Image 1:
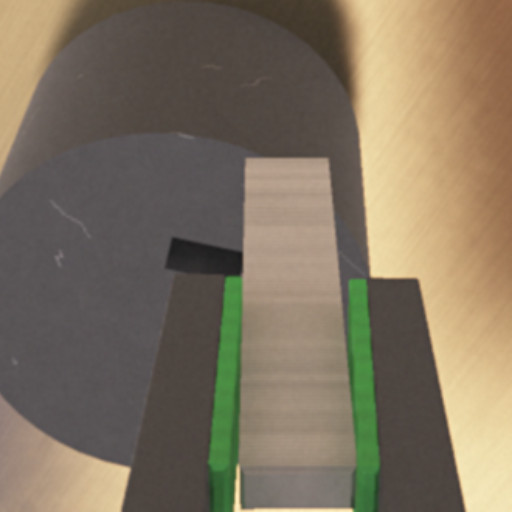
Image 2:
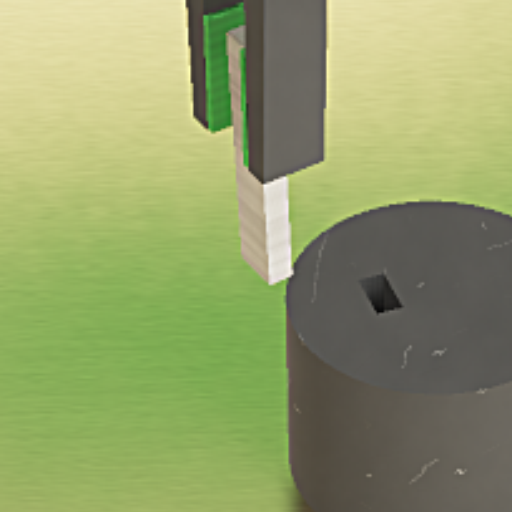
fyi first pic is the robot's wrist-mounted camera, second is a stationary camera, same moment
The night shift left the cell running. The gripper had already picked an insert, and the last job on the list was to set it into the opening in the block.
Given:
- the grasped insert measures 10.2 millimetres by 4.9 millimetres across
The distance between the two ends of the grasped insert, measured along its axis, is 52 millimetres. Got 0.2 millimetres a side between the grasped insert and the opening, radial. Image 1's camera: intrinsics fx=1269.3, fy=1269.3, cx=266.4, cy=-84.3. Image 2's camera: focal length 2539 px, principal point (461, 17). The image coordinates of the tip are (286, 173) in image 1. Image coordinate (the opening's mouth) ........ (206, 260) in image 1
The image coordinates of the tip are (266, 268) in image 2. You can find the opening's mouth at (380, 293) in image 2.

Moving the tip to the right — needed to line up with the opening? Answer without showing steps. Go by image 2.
yes
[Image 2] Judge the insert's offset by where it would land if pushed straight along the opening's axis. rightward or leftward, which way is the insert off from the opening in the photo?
leftward
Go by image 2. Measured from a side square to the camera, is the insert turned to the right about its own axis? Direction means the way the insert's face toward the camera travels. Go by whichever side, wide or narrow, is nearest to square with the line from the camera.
yes
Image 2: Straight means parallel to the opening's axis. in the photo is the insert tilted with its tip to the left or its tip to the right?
right
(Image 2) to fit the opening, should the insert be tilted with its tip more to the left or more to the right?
left
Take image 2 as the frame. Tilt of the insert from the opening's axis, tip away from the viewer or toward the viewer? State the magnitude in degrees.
1 deg toward
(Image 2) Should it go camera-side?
No.
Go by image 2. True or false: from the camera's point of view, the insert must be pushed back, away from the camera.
True
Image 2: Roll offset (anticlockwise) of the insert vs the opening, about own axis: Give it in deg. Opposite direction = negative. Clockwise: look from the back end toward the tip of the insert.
+13
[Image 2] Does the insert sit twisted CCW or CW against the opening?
It sits twisted 13° CCW.
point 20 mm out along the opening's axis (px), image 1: (194, 362)
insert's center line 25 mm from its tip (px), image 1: (291, 299)
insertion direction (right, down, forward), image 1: [0.03, -0.36, 0.93]
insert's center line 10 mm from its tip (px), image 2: (264, 225)
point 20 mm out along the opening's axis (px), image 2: (381, 210)
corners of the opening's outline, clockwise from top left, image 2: (357, 279), (383, 273), (403, 307), (376, 313)
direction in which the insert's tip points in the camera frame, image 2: [0.01, 0.84, 0.54]
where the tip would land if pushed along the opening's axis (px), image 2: (267, 297)
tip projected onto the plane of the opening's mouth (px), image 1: (287, 143)
